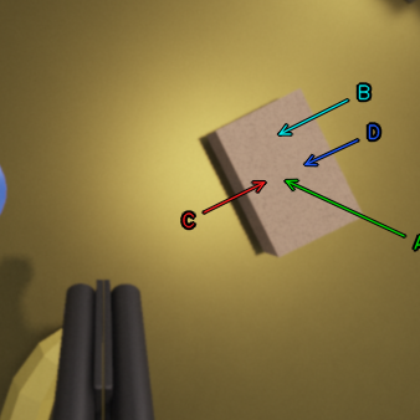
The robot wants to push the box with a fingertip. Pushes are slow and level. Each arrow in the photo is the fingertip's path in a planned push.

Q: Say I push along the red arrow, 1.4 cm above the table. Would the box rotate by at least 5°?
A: No

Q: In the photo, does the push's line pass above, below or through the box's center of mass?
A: Through it

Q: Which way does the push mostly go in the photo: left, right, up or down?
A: right
